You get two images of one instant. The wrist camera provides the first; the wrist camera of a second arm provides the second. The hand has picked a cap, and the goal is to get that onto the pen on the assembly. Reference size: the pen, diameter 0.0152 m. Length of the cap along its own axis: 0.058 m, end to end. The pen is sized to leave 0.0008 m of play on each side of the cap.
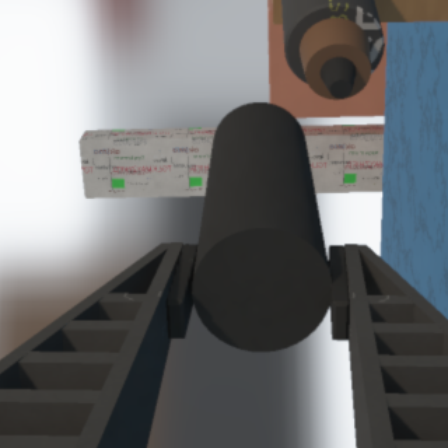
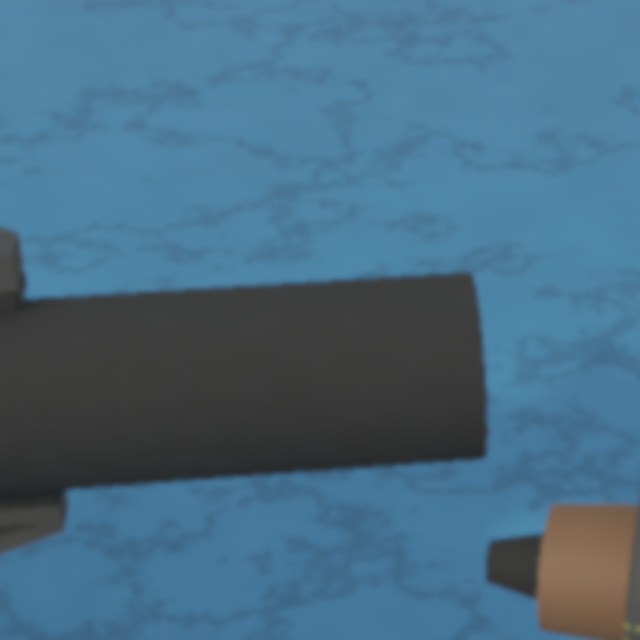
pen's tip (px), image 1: (340, 89)
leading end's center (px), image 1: (259, 146)
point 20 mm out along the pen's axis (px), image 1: (350, 150)
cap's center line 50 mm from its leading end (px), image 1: (261, 263)
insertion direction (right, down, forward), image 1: [-0.02, -0.57, 0.82]
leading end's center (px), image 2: (478, 366)
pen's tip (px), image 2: (489, 561)
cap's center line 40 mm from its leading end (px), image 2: (94, 392)
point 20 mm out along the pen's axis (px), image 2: (310, 543)
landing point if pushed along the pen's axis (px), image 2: (507, 369)
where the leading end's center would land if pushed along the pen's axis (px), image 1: (259, 137)
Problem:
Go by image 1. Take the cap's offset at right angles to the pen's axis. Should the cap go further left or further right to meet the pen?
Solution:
right
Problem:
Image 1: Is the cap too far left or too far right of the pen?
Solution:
left
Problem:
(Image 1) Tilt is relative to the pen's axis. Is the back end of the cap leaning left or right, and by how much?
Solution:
Right, 2°
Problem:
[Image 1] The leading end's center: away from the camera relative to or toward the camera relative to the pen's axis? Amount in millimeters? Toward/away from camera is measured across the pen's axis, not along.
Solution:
away, 10.4 mm
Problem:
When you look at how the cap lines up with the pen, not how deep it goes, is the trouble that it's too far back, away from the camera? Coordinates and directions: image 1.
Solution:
Yes
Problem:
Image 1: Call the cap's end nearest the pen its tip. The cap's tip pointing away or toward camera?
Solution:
away
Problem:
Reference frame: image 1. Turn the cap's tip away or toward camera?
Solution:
toward
